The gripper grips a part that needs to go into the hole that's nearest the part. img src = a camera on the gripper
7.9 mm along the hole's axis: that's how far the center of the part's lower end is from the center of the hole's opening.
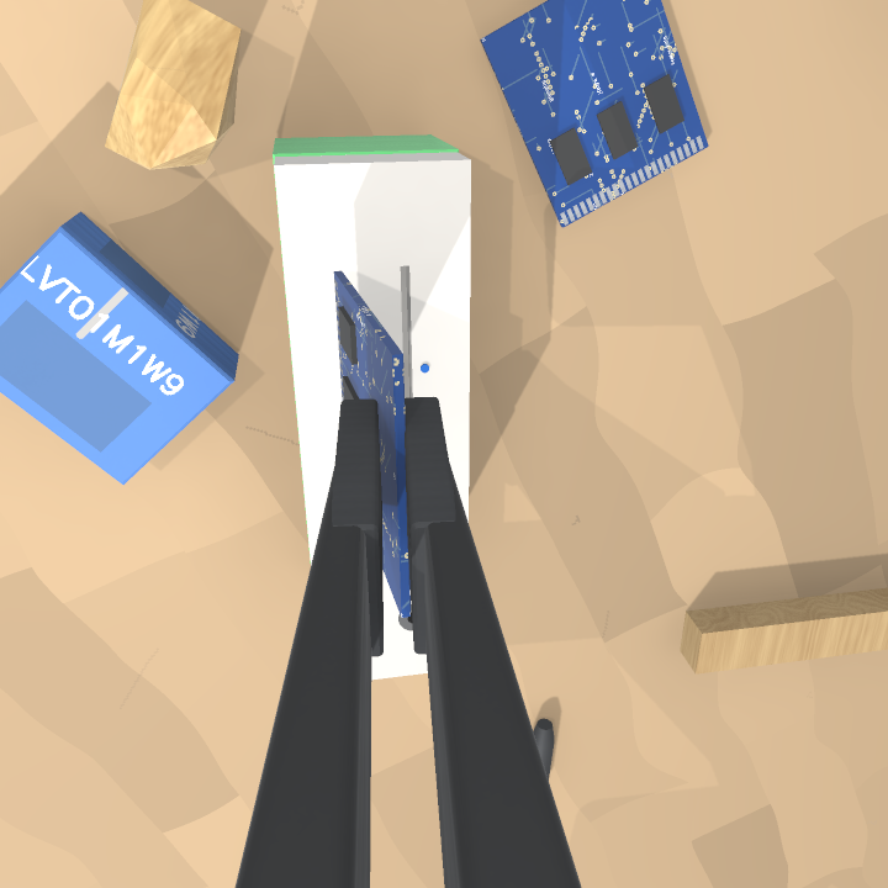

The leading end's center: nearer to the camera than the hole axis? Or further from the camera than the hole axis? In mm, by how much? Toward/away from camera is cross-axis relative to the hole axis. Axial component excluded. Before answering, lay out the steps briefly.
Leading end at (344, 379), hole at (407, 369)
Gap along the axis ≈ 7.9 mm
Pushed straight in, it lands at (342, 366)
Its miss has a component of 20.2 px nearer to the camera
Scale that way ≈ 4.29 px/mm
Offset = 20.2 / 4.29 = 4.7 mm
=> 4.7 mm nearer

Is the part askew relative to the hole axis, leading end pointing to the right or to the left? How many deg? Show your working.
Leading end at (344, 379)
50 mm back along its center line: (398, 487)
If it were straight, that would be at (364, 492)
The difference has a component of 33.9 px to the right
At about 6.47 px/mm, that's 33.9 / 6.47 = 5.2 mm
Its rear end leans asin(5.2 / 50) = 6° that way, so its leading end points to the left
=> 6 degrees left

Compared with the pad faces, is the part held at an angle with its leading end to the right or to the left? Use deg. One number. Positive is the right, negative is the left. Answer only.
-12

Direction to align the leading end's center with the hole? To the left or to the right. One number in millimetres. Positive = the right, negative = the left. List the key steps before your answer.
Leading end at (344, 379), hole at (407, 369)
Gap along the axis ≈ 7.9 mm
Pushed straight in, it lands at (342, 366)
Its miss has a component of 62.5 px to the left
Scale that way ≈ 4.56 px/mm
Offset = 62.5 / 4.56 = 13.7 mm
=> 13.7
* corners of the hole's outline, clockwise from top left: (400, 266), (409, 265), (414, 461), (406, 461)
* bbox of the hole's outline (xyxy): [400, 265, 414, 461]
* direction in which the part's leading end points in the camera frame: [-0.27, -0.41, 0.87]
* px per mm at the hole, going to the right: 4.5
